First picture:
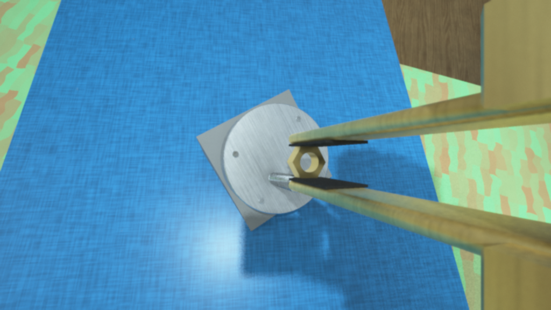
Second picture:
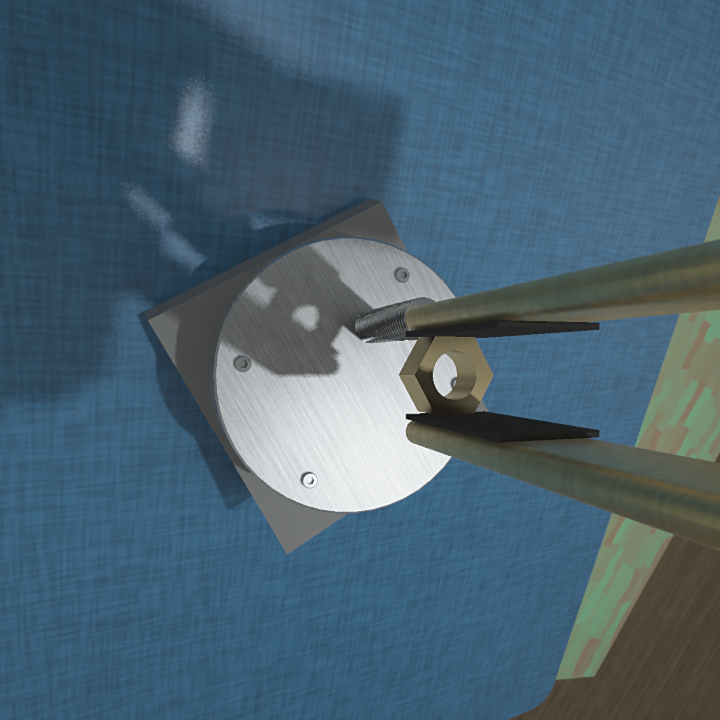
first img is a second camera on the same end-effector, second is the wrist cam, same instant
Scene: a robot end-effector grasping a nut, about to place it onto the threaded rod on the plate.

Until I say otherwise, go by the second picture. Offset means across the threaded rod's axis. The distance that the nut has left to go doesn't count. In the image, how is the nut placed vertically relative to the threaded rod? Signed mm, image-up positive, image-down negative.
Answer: -13 mm
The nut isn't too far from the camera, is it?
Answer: No, it isn't.
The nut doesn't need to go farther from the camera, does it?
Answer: Yes, it does.
